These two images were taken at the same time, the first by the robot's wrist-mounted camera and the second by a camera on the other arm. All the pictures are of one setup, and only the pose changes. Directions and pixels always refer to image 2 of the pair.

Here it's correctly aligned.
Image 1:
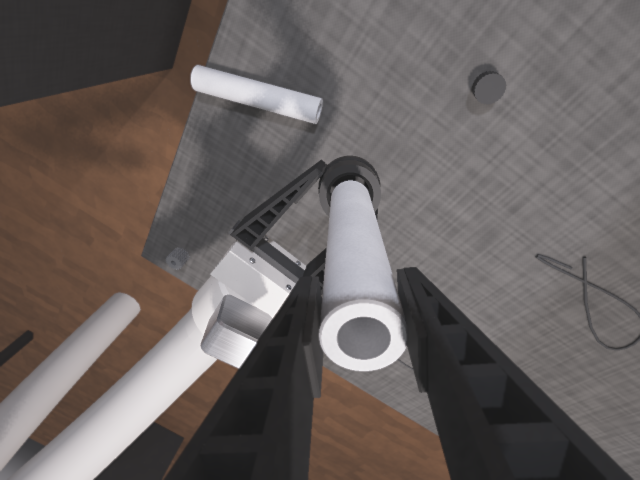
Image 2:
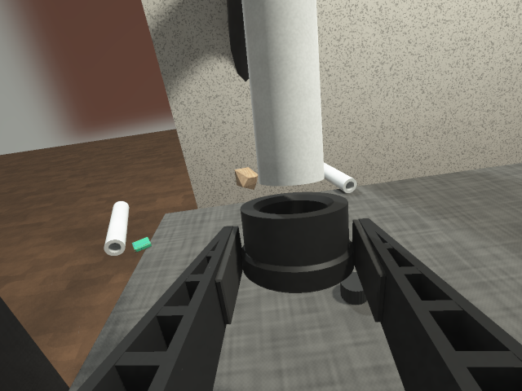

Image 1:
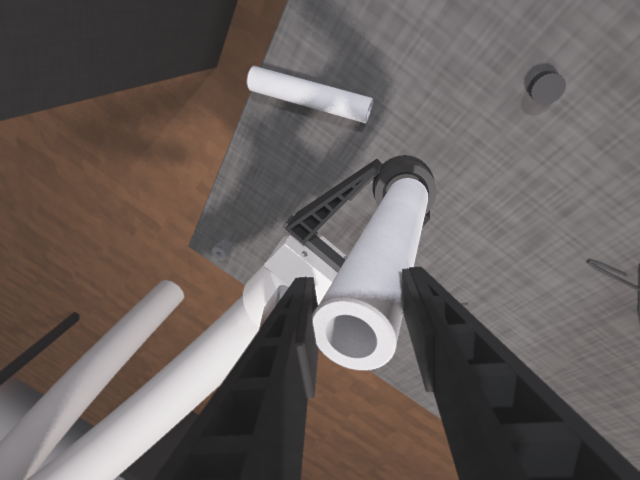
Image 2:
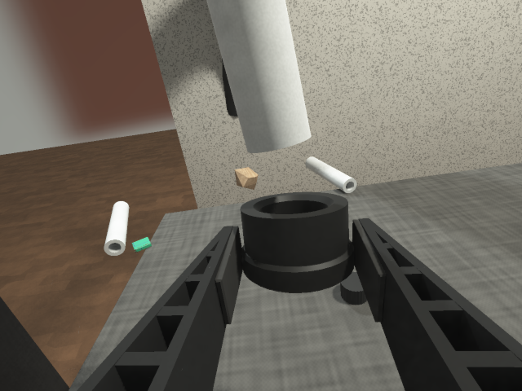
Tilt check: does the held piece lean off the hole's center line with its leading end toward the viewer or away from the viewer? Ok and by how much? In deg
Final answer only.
8.2 deg away
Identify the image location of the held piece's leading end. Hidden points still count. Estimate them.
(278, 143)
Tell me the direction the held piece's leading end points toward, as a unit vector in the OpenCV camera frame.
[0.25, 0.91, 0.32]
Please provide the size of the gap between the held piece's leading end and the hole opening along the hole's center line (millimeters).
21.4
